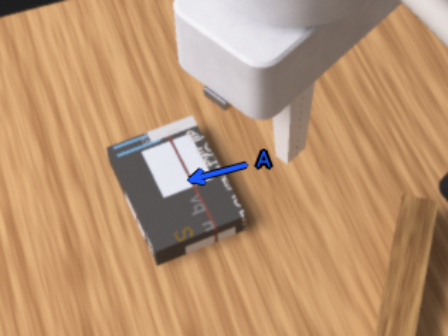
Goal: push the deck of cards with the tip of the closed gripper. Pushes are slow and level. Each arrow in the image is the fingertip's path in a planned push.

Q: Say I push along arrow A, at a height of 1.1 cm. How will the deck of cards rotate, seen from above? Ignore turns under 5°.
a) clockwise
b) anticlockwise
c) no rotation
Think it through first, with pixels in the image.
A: The push goes from (245, 165) to (191, 179).
In the image, it goes mostly left.
The center of mass is at (175, 188).
The push's line passes through the center of mass.
Pushing left, through the center of mass, slides it with almost no turn.
Answer: c
